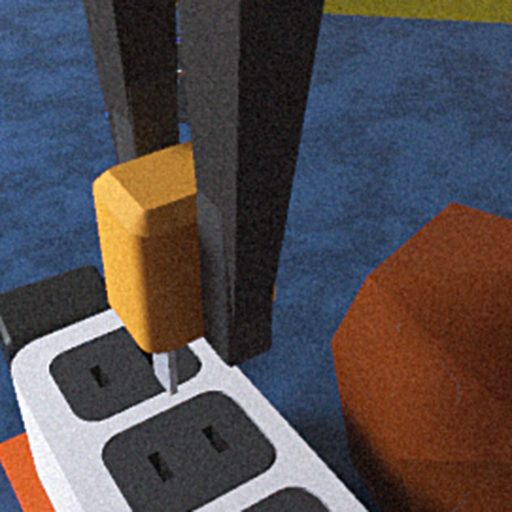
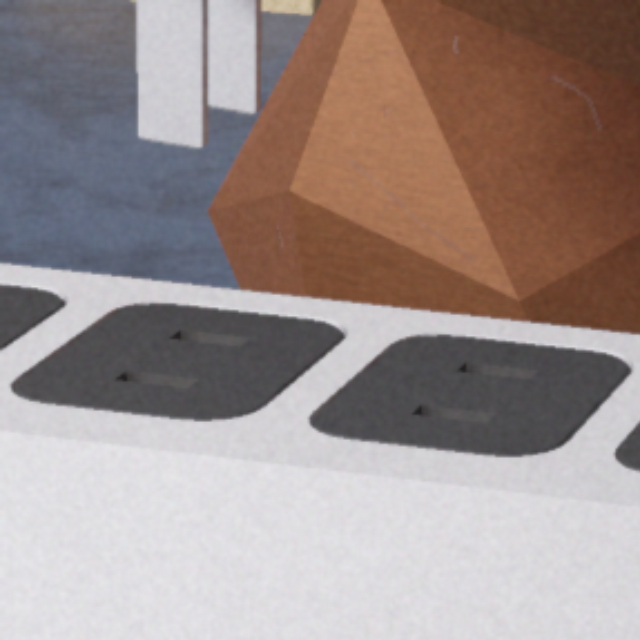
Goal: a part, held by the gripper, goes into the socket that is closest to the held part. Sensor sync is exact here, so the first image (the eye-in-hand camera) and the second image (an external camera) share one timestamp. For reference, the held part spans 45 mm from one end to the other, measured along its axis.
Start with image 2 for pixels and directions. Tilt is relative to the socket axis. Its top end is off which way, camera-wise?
Toward the camera.
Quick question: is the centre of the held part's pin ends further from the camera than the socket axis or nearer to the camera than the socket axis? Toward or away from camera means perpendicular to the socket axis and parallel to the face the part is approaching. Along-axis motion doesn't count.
Further
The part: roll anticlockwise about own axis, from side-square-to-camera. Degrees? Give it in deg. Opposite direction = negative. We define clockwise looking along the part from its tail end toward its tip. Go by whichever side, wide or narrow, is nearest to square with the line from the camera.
-23
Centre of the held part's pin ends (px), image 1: [196, 370]
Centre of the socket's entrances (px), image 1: [188, 452]
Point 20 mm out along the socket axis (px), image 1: [179, 380]
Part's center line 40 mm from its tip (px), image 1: [186, 196]
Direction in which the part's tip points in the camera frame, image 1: [0.04, 0.82, 0.57]
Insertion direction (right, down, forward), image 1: [0.08, 0.85, 0.52]
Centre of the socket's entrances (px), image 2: [183, 358]
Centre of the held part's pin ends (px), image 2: [200, 126]
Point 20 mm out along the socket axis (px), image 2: [169, 160]
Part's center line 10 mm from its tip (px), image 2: [200, 23]
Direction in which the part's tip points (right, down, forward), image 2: [-0.12, 0.88, 0.46]
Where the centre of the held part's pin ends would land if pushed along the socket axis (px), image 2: [216, 352]
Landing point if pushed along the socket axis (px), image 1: [204, 454]
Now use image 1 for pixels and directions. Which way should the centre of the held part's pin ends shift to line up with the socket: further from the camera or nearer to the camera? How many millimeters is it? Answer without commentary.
Further, 1.0 mm
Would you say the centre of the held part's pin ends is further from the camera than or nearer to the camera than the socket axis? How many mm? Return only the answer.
Nearer, 1.0 mm
